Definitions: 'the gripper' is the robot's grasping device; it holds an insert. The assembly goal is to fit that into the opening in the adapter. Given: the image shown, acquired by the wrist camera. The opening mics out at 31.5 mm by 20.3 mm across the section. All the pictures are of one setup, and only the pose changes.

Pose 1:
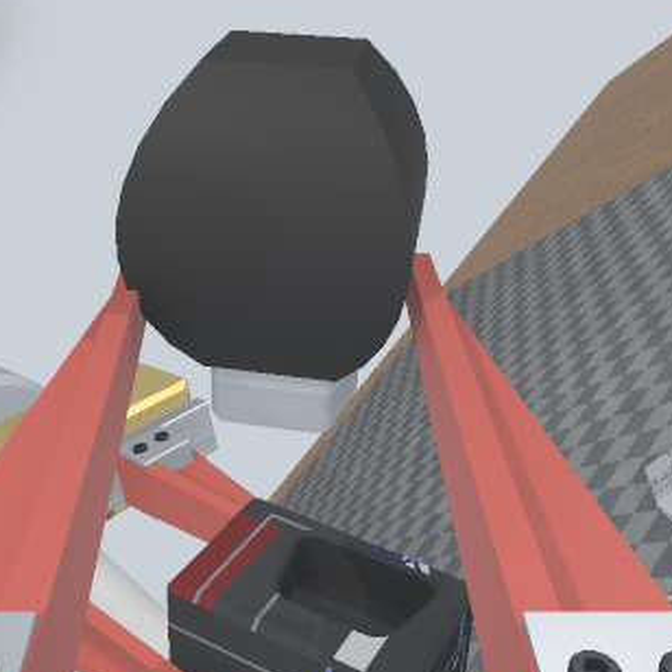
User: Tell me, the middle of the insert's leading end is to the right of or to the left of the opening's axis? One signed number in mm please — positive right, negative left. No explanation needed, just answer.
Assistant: -16

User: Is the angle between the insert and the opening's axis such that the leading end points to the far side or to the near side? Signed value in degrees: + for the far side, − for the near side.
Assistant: 0

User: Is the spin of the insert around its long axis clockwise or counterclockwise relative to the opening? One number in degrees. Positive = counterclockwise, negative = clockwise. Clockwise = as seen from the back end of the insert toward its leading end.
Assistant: 20

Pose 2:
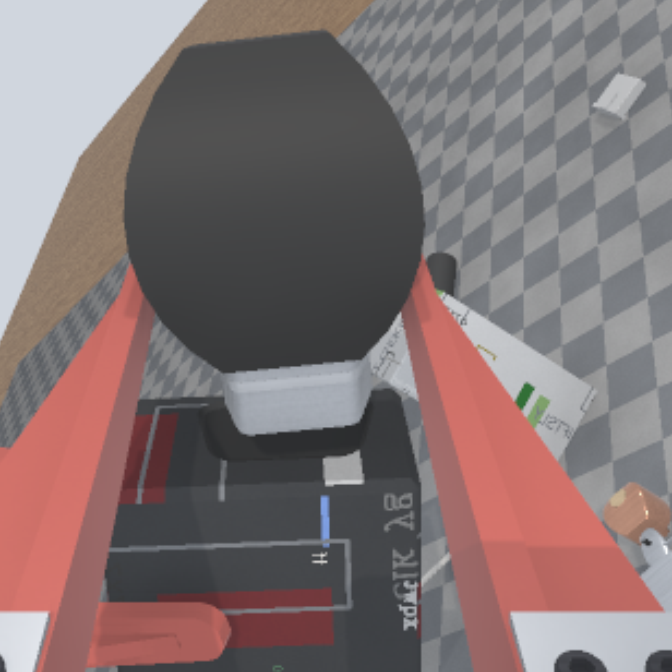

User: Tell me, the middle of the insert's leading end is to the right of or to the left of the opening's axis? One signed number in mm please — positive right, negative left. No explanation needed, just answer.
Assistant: 3

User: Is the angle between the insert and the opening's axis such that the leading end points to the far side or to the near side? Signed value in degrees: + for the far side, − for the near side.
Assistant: -7

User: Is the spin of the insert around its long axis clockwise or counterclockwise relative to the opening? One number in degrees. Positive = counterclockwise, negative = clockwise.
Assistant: 0

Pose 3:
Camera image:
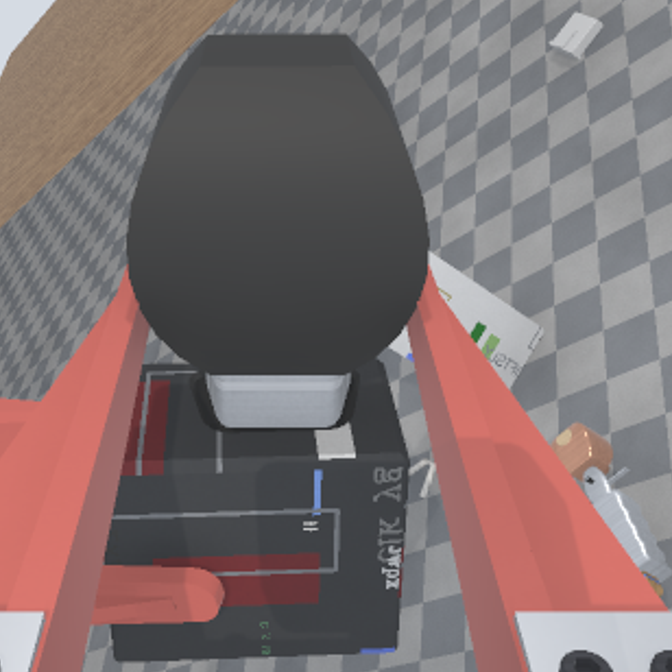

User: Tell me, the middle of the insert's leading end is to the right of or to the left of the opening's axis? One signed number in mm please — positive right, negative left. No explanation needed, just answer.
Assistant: 0

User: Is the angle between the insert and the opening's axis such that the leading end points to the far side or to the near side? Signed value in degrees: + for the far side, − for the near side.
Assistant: 0

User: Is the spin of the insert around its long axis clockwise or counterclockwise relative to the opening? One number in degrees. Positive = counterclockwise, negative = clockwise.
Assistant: -3

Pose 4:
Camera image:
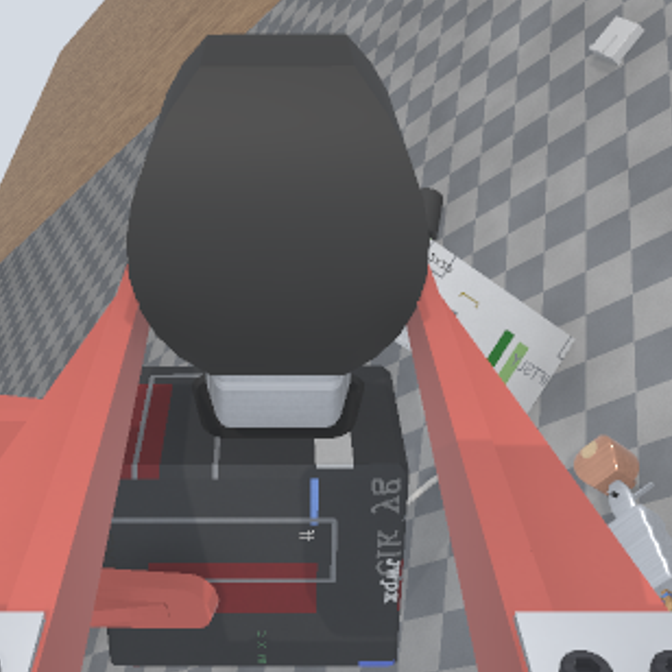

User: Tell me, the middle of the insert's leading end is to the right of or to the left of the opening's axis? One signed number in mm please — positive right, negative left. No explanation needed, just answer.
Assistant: 0

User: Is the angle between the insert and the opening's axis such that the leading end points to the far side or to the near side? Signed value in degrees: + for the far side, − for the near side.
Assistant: 0

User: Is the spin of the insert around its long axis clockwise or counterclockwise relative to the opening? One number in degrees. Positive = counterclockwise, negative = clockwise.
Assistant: 0
